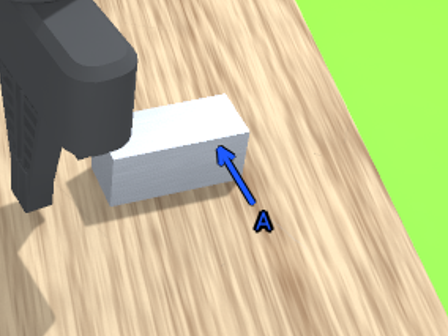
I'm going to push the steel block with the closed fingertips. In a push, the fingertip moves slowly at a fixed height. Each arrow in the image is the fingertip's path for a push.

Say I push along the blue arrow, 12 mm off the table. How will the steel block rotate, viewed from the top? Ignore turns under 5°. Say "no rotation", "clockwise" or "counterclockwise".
counterclockwise
